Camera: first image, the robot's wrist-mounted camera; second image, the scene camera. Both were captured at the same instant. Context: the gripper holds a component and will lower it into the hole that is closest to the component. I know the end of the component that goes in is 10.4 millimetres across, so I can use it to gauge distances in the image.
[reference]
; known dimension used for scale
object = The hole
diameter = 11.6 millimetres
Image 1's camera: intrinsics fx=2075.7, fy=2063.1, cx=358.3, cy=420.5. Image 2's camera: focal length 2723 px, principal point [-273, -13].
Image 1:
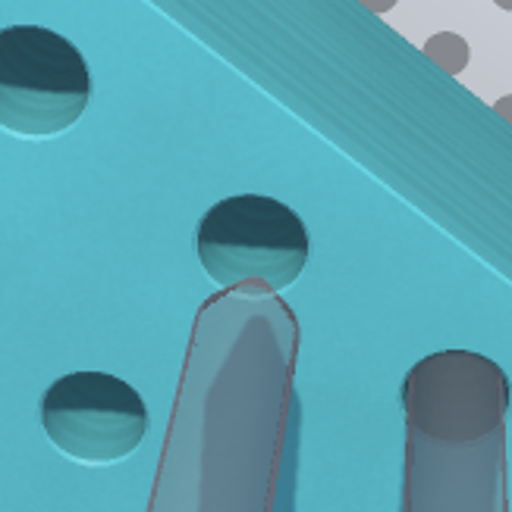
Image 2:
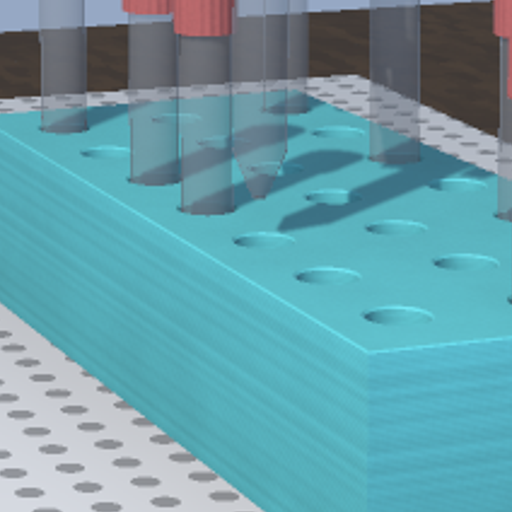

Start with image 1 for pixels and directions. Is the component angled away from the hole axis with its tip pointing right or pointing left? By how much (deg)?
Right, 1 deg
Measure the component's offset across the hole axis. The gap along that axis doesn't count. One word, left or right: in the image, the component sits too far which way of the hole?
right
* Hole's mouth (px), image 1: [252, 248]
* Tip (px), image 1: [255, 287]
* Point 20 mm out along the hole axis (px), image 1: [235, 344]
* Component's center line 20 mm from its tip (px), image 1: [234, 389]
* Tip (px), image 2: [259, 197]
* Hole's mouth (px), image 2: [264, 240]
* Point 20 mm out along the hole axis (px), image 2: [263, 140]
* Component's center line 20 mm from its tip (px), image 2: [260, 97]
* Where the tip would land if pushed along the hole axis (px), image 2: [259, 239]
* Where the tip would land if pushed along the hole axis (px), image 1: [262, 248]
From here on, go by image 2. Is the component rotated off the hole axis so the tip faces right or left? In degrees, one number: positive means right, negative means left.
-1
